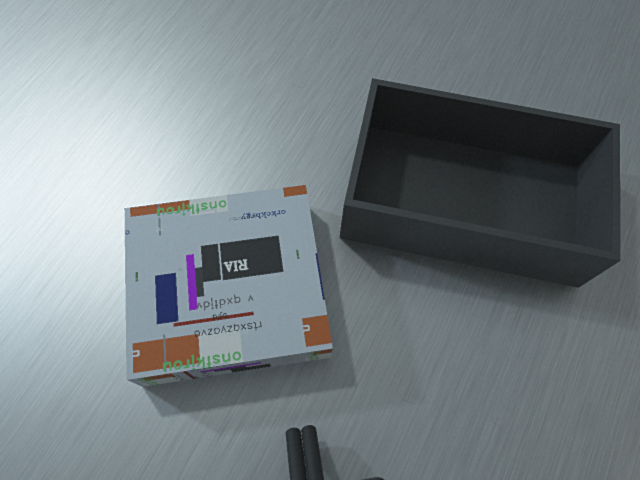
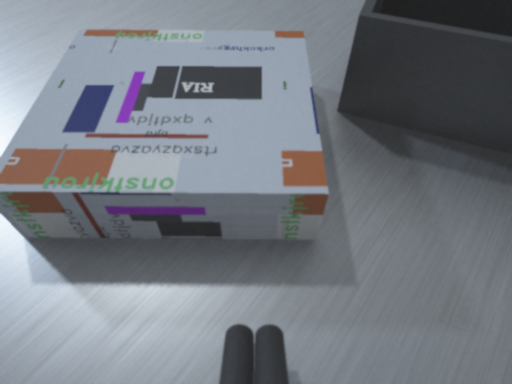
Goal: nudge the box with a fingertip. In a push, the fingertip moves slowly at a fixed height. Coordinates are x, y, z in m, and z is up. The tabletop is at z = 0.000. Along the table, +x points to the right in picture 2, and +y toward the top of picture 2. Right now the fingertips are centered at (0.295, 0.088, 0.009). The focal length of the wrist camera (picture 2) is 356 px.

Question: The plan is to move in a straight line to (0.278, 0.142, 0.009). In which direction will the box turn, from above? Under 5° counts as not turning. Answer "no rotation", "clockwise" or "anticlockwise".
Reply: no rotation

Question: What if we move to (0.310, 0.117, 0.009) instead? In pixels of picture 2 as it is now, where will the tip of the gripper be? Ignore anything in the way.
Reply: (300, 243)

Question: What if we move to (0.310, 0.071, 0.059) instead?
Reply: (366, 357)

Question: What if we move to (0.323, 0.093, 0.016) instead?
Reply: (360, 312)
